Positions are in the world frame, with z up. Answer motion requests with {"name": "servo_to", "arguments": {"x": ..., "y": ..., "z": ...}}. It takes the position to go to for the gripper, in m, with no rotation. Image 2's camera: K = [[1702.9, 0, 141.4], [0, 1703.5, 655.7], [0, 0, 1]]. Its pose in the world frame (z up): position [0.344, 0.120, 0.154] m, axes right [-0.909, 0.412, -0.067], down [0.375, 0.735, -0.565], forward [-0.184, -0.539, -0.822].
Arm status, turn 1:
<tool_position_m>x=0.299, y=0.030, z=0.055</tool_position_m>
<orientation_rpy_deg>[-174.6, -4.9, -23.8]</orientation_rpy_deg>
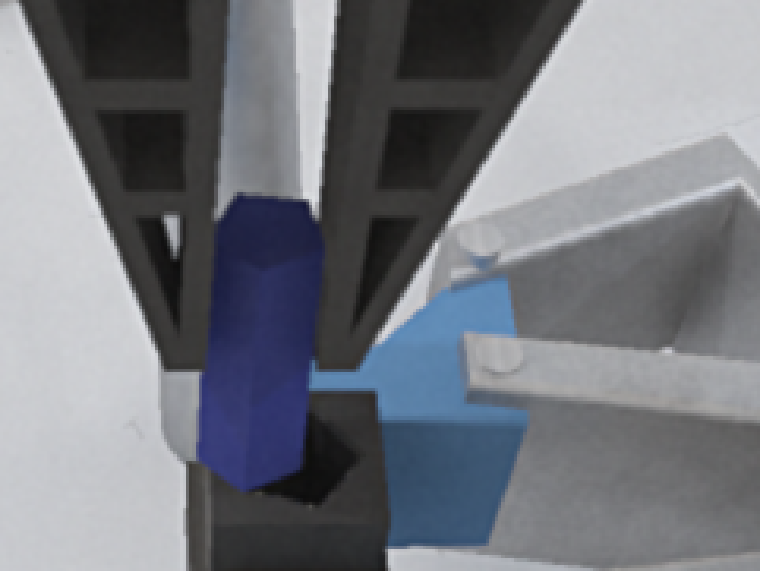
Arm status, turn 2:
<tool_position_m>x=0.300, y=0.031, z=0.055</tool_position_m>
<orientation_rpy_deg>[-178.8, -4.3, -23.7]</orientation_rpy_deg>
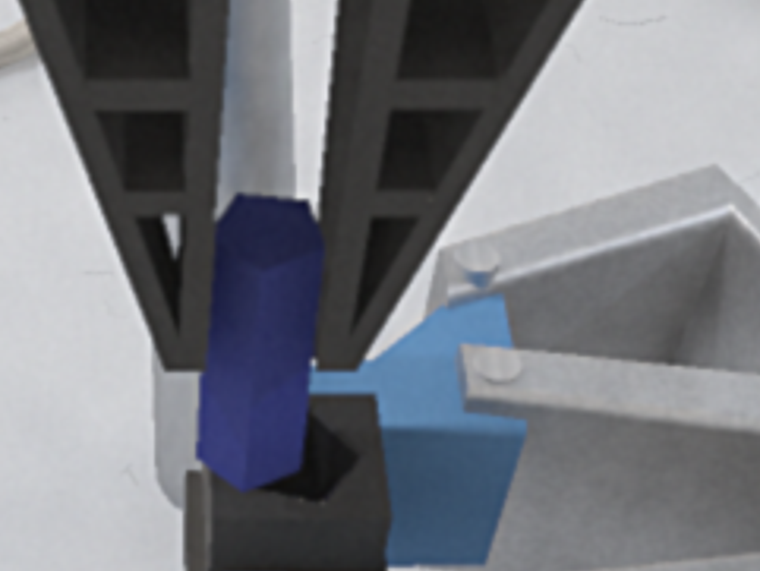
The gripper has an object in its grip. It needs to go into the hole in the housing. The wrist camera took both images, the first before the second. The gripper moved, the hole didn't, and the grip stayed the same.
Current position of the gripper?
x=0.300, y=0.031, z=0.055

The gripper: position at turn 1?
x=0.299, y=0.030, z=0.055

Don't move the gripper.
{"name": "servo_to", "arguments": {"x": 0.300, "y": 0.031, "z": 0.055}}
